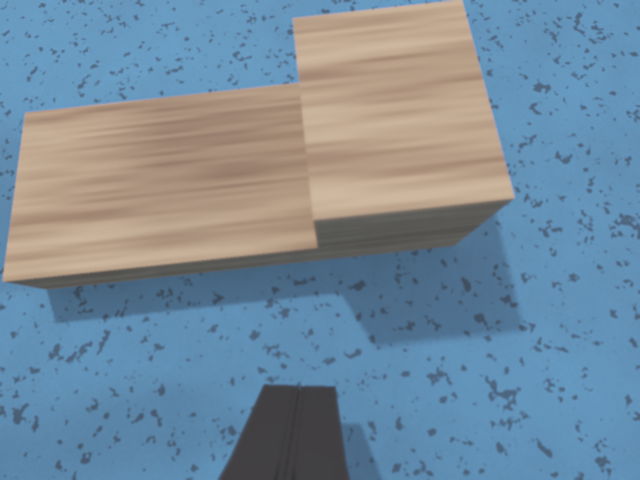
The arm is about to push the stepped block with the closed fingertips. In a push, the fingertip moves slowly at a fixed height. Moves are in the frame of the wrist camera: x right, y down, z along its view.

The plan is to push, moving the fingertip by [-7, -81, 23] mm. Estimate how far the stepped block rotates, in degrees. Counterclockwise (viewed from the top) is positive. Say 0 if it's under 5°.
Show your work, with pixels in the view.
The push goes from [299, 412] to [281, 137].
In the view, it goes mostly up.
The center of mass is at [282, 164].
The push's line passes through the center of mass.
Pushing up, through the center of mass, slides it with almost no turn.
Answer: 0
